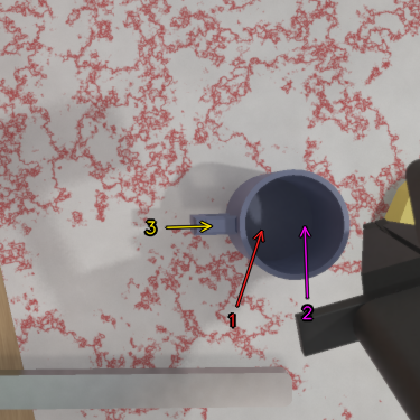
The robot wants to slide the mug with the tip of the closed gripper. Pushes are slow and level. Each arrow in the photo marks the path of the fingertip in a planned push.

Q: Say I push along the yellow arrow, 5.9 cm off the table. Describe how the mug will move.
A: It slides along with almost no turn.

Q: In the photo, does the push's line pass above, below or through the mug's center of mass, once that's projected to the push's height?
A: Through it

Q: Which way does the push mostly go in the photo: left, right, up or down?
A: right
